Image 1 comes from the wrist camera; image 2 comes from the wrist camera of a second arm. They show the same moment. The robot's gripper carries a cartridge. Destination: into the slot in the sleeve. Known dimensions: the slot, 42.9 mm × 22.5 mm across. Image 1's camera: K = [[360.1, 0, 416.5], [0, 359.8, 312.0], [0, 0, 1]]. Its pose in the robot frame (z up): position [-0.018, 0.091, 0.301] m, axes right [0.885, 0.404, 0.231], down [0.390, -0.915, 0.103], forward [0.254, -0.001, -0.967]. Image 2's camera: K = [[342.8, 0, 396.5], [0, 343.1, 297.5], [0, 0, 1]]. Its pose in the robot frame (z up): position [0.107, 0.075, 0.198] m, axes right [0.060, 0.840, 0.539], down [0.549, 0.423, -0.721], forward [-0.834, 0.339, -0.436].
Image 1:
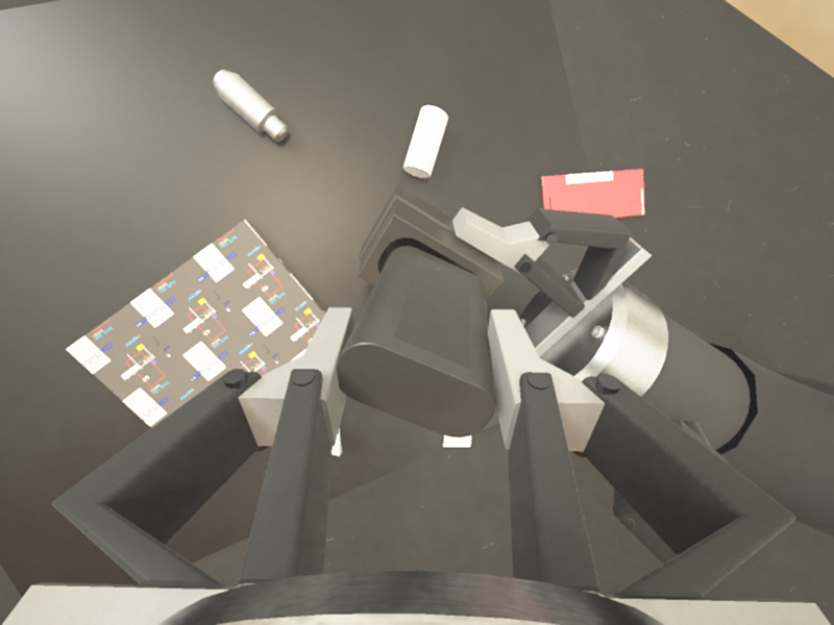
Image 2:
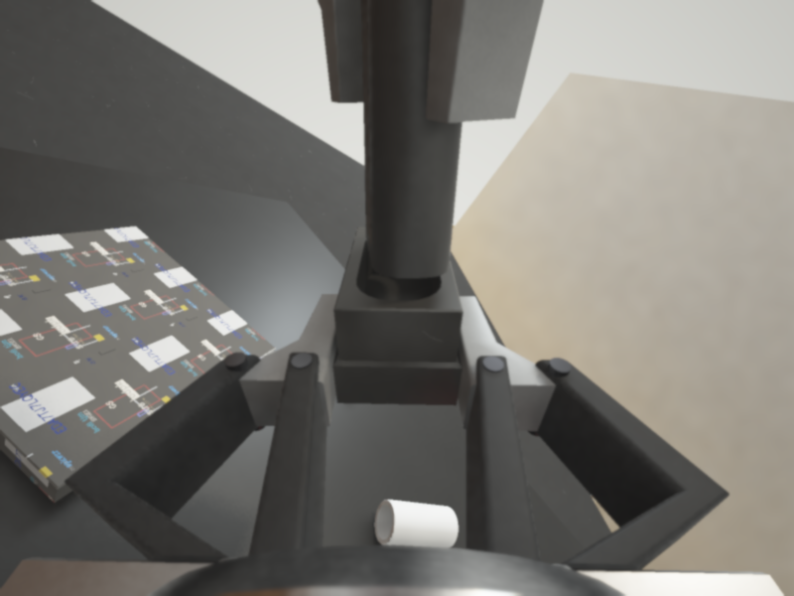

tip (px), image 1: [434, 281]
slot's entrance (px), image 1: [430, 278]
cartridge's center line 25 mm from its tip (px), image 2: [405, 156]
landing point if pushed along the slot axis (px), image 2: [402, 261]
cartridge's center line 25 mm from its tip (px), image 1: [428, 315]
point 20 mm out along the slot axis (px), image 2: [400, 191]
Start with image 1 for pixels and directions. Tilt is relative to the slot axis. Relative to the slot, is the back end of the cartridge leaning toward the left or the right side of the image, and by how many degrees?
Toward the left side, 5 degrees
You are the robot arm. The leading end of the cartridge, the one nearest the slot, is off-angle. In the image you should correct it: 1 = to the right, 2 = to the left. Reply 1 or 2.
2
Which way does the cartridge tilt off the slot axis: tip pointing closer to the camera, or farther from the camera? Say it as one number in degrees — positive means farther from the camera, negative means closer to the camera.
4
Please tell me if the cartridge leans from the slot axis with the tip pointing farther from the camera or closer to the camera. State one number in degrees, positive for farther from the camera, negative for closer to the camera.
4
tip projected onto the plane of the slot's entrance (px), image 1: [433, 277]
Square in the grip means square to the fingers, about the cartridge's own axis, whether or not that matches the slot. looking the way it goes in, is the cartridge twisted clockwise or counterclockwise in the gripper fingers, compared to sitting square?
clockwise
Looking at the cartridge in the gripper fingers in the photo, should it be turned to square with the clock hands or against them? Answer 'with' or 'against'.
against
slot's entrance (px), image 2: [399, 259]
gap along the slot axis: 3.2 mm
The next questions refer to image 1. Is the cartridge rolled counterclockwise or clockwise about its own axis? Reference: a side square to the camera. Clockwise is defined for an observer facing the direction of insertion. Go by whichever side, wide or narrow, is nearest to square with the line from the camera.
clockwise
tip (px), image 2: [403, 251]
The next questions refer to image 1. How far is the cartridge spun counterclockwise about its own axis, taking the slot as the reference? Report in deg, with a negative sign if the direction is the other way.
9
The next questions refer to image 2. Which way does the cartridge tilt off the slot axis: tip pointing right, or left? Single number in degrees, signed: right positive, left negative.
0
